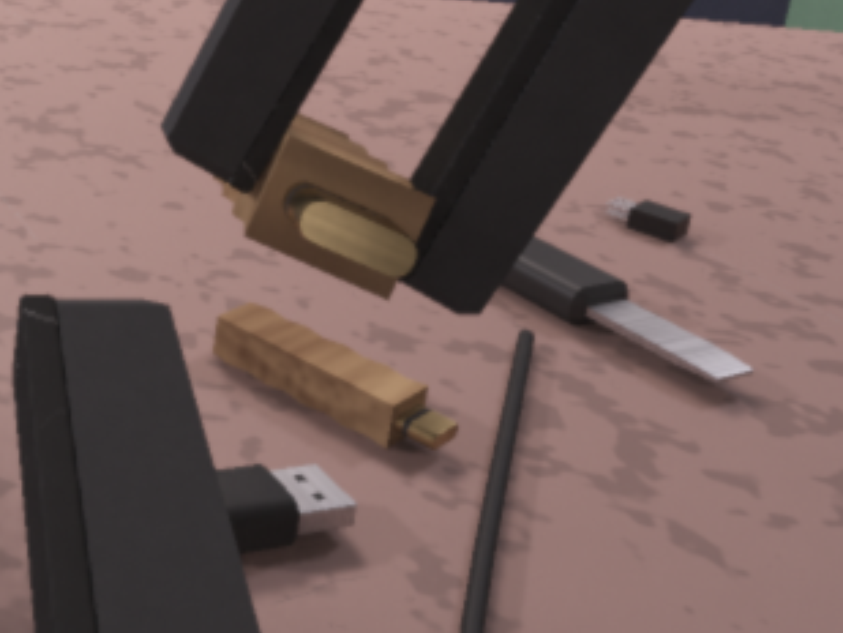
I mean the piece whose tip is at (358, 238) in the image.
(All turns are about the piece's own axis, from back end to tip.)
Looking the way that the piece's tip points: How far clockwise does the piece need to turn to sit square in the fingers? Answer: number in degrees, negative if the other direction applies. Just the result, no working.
-6
